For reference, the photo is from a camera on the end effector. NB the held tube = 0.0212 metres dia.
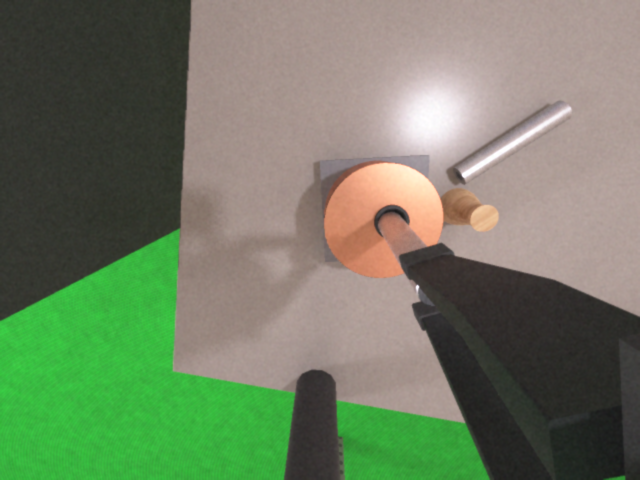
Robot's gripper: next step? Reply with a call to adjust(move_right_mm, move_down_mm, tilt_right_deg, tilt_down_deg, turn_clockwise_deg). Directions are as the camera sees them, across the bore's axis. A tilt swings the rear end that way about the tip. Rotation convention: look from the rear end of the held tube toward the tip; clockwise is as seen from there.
adjust(2.0, -0.7, -1, -4, 0)
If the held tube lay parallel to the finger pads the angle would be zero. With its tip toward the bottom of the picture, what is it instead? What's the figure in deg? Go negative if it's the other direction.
-3.8
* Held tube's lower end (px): [390, 223]
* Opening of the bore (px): [392, 222]
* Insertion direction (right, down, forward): [0.03, -0.29, 0.96]
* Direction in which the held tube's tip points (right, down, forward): [0.01, -0.35, 0.94]
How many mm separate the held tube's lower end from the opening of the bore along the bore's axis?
Unclear from this far: probably 0 to 7 mm. A closer look would settle it.
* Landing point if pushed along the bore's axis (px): [389, 223]
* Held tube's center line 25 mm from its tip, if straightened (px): [396, 231]
